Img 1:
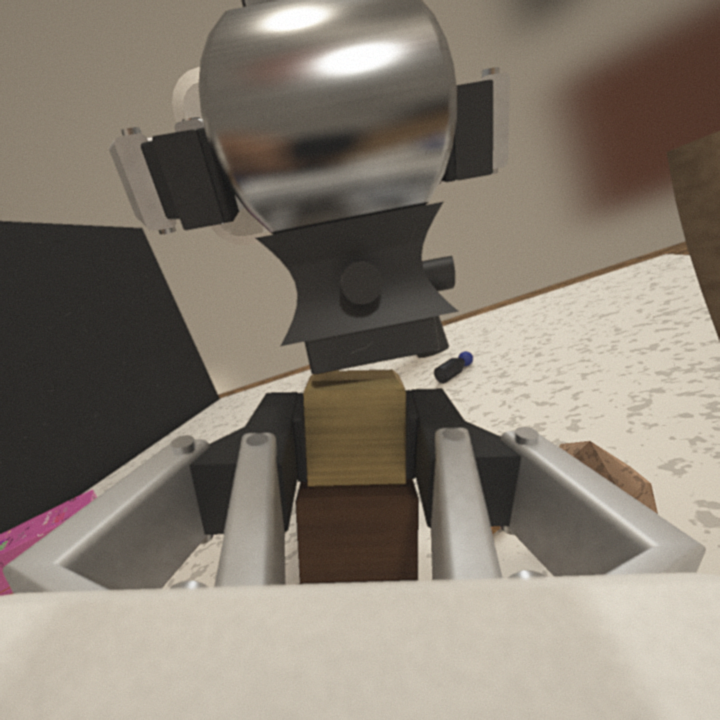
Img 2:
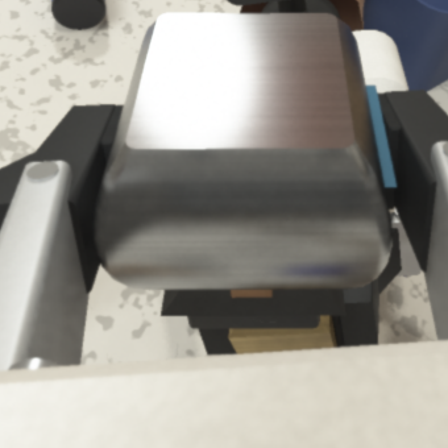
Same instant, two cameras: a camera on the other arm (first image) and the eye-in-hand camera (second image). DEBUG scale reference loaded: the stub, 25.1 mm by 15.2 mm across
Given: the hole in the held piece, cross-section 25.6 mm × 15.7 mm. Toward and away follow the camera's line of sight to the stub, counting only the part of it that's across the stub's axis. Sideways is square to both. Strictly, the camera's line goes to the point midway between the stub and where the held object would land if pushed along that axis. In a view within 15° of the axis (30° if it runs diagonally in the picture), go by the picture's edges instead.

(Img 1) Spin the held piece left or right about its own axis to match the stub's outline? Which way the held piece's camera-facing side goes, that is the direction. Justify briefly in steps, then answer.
Across its leading end, its midline runs from (313, 366) to (431, 342)
Matched to the stub, that would run from (313, 365) to (431, 343)
So it's rolled about 2° right
Answer: left
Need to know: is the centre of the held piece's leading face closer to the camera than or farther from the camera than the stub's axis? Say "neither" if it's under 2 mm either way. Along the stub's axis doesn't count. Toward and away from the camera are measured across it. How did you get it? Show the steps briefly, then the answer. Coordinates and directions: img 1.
Img 1: leading end at (372, 354), stub at (354, 374)
Img 2: leading end at (255, 285), stub at (277, 300)
Let g be the gap along the axis, d the offset away from img 1's camera, and s the offset to the right in img 1
s ≈ 4.9 mm
In img 1 it looks 5.1 mm out along the axis: 0.97 g + 0.23 d - 0.01 s = 5.1
In img 2 it looks 5.2 mm out along the axis: 0.45 g - 0.83 d + 0.33 s = 5.2
Solving: g = 5.6 mm, d = -1.3 mm
Answer: neither
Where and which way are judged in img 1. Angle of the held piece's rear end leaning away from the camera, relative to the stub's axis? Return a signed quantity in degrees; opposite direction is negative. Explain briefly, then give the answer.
If it were straight, the held piece would be seen about 79° from end-on
It's seen about 78° from end-on
Its rear end leans 79 - 78 = 1° closer to the camera, so its leading end points farther from the camera
Answer: -1
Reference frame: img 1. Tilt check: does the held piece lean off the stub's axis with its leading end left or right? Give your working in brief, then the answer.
Leading end at (372, 354)
50 mm back along its center line: (333, 146)
If it were straight, that would be at (369, 143)
The difference has a component of 35.8 px left
At about 4.3 px/mm, that's 35.8 / 4.3 = 8.3 mm
Its rear end leans asin(8.3 / 50) = 10° that way, so its leading end points right
Answer: right
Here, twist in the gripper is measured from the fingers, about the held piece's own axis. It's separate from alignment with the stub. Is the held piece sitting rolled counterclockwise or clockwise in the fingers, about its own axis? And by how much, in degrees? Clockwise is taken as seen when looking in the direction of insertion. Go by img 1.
clockwise, 3°
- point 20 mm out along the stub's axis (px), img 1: (352, 297)
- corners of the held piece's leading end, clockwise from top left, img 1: (315, 357), (423, 336), (441, 350), (310, 376)
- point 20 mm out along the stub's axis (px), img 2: (263, 260)
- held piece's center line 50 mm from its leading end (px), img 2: (248, 156)
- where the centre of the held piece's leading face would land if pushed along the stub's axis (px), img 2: (259, 296)
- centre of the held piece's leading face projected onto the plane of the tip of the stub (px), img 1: (372, 375)
